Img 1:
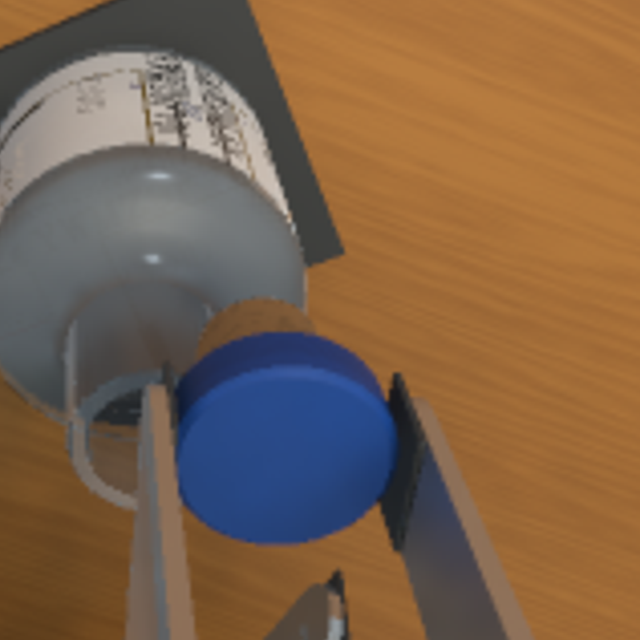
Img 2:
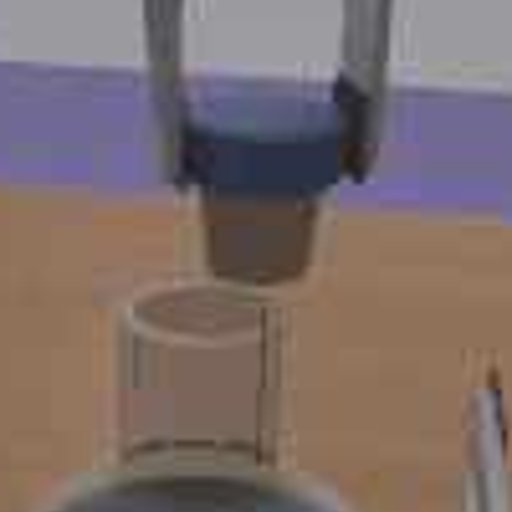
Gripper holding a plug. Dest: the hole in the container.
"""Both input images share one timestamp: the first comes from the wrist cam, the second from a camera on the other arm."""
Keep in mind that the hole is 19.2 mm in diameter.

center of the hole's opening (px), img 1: [154, 444]
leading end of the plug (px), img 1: [258, 349]
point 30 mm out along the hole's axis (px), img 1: [169, 592]
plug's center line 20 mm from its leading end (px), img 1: [278, 439]
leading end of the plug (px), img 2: [257, 267]
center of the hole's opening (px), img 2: [200, 311]
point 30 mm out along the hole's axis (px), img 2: [205, 108]
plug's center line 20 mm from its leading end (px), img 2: [262, 145]
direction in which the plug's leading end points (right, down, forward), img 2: [-0.03, 0.92, 0.38]
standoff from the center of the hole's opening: 0.2 mm
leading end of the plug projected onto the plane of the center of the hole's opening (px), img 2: [257, 268]
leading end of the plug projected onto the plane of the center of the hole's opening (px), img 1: [257, 348]
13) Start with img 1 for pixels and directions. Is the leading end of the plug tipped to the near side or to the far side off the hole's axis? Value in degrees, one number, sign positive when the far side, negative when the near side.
-0.4
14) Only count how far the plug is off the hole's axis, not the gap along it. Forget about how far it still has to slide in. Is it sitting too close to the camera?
Yes
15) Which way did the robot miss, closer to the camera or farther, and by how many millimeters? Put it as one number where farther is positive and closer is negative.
-13.2 mm
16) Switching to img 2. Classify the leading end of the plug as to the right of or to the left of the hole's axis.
right
